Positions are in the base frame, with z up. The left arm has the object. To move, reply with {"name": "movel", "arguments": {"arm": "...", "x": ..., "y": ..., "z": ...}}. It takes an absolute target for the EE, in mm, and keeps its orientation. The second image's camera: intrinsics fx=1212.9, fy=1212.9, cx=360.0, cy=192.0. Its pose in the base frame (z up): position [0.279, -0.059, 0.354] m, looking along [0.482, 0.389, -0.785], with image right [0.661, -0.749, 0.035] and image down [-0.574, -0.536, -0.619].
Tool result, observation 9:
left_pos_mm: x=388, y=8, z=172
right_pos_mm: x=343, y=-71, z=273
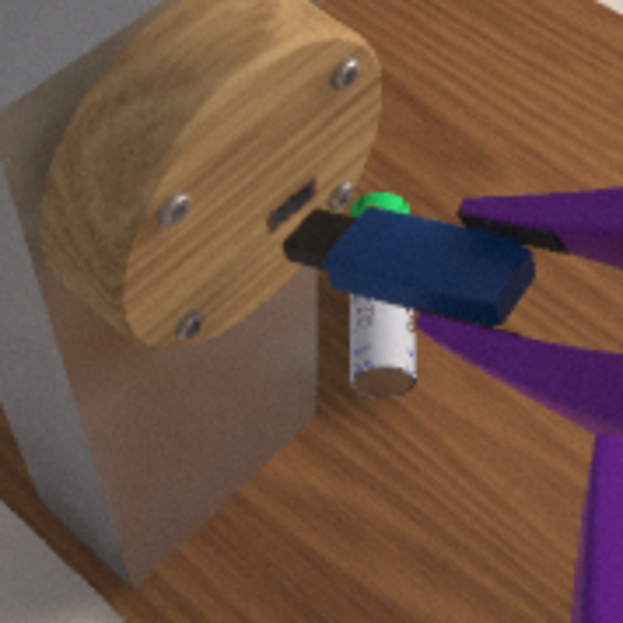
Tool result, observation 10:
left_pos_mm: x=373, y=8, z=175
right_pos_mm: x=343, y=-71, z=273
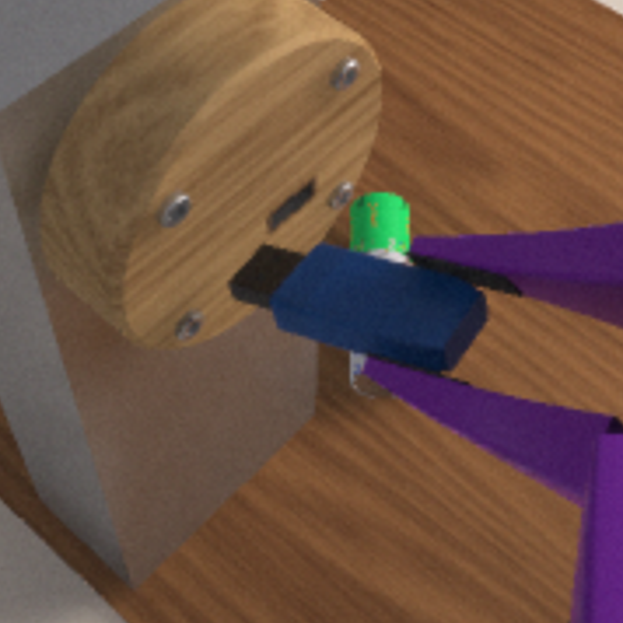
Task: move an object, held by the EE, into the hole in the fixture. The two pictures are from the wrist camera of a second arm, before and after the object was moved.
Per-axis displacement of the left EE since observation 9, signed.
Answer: x=-15, y=0, z=3
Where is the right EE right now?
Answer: x=343, y=-71, z=273
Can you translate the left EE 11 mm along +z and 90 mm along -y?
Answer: {"name": "movel", "arguments": {"arm": "left", "x": 373, "y": -82, "z": 186}}
